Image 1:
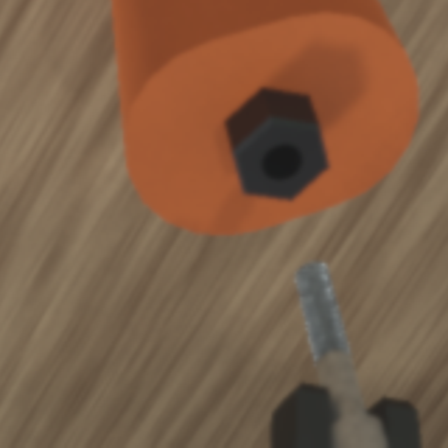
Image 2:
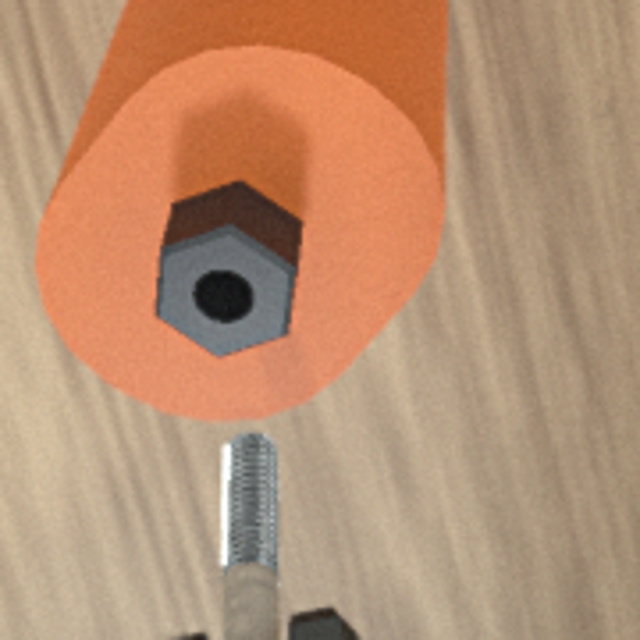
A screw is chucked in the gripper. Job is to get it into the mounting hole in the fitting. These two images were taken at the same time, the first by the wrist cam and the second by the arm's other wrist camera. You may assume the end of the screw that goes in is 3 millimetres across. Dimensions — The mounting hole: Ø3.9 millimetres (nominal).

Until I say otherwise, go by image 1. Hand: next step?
Swing the screw's back end 9° to the near side, pivoting on its tip. Move the screw 4 mm to the near side. Then push it straight in.
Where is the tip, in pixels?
(311, 272)
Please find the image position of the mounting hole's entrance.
(282, 162)
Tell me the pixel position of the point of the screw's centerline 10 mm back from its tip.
(337, 378)
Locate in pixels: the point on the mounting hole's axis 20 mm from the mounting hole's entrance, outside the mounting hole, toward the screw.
(329, 323)
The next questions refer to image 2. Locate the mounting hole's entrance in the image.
(223, 296)
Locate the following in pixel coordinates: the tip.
(251, 449)
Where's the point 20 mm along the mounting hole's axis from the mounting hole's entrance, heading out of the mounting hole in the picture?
(174, 540)
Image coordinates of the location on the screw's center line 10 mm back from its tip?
(251, 605)
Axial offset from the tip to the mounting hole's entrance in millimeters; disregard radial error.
10 mm
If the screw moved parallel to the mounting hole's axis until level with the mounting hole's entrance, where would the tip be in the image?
(270, 330)
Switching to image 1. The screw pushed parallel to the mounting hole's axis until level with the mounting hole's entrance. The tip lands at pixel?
(288, 194)
